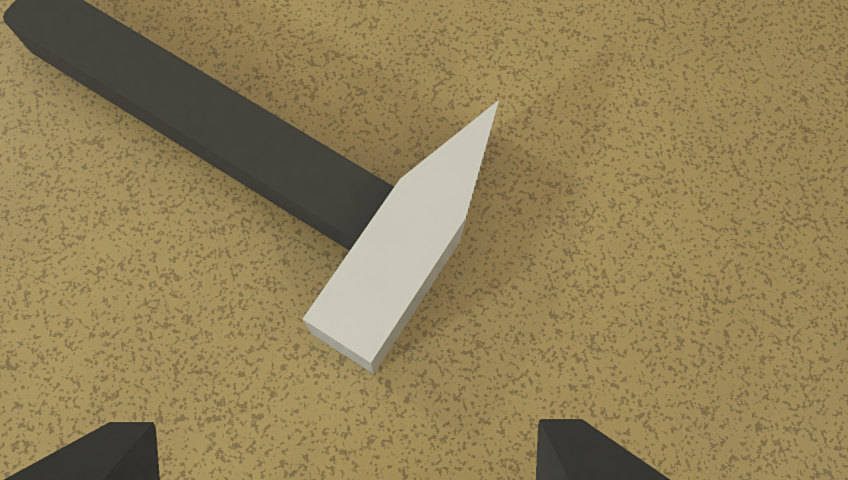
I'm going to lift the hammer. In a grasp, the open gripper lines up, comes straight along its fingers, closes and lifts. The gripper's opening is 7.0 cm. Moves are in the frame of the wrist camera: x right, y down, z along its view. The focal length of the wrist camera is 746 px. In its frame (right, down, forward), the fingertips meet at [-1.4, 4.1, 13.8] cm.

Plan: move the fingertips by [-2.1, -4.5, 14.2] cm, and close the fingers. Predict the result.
A finger hits the hammer on the way in.
